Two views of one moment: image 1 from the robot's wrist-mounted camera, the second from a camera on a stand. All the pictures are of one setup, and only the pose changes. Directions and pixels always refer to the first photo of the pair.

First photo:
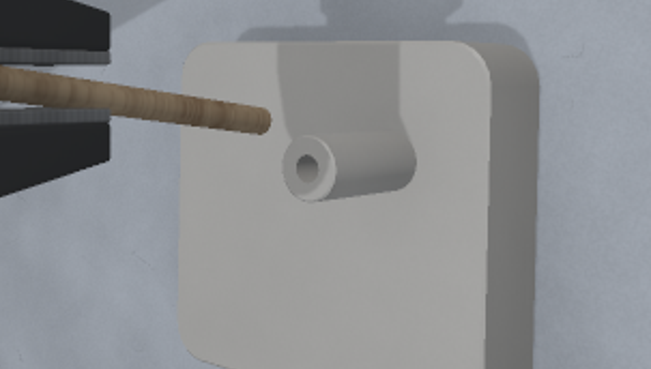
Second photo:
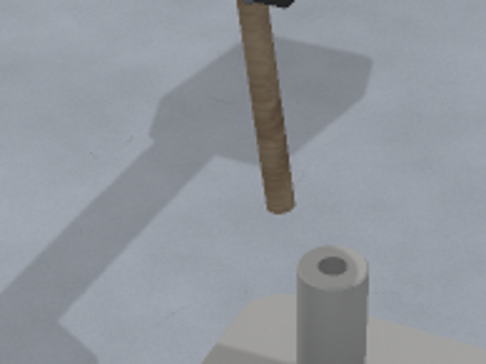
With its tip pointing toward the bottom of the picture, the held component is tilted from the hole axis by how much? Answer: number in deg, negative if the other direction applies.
7

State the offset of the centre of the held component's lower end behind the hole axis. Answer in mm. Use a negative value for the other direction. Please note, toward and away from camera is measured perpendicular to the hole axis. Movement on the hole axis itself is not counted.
0.7

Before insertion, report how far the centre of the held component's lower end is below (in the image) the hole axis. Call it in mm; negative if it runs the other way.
-9.5

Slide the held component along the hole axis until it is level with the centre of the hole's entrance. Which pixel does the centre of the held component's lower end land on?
(300, 119)

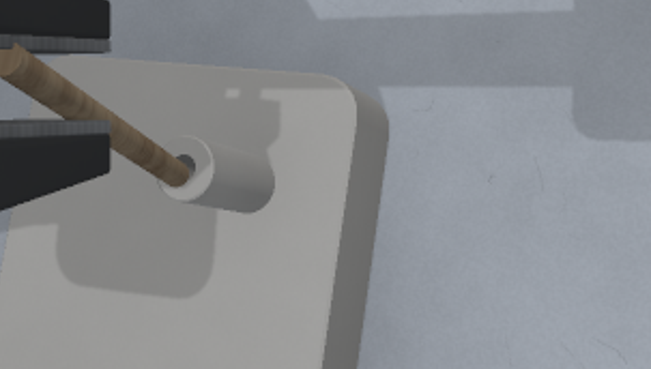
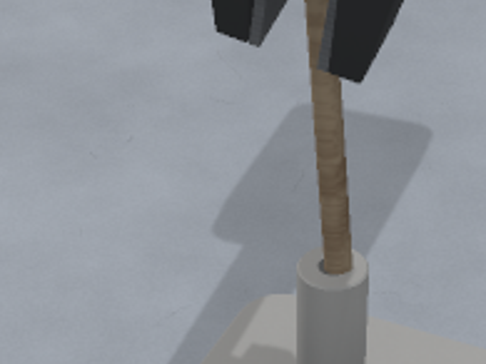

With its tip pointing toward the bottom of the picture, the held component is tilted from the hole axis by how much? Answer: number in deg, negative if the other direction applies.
9

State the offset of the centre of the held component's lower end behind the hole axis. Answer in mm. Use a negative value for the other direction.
0.7

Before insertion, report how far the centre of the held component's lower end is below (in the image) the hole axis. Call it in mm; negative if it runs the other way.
1.5

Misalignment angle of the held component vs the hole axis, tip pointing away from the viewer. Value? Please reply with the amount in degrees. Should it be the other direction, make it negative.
7

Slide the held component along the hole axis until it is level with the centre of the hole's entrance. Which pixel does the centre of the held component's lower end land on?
(178, 175)

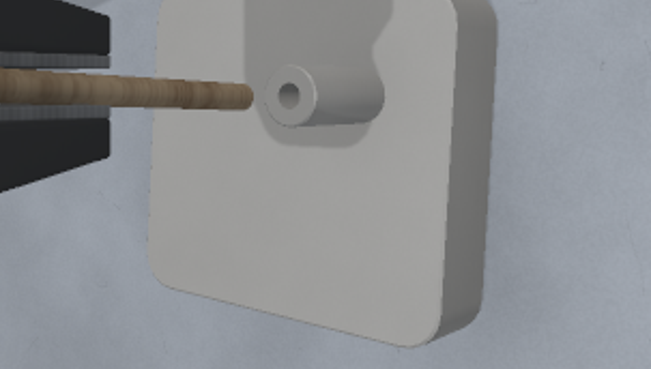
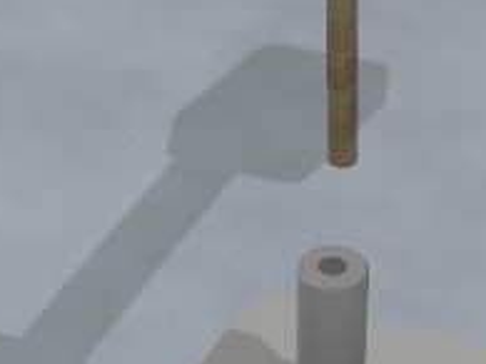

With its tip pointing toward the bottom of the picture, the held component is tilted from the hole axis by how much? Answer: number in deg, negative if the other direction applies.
2

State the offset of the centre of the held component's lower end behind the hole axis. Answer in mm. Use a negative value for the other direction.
-3.6

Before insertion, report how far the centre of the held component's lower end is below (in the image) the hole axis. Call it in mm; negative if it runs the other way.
0.1

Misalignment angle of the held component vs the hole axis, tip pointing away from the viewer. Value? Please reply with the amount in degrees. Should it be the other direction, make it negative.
1

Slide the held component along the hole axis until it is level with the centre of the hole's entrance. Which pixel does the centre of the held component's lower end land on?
(303, 96)
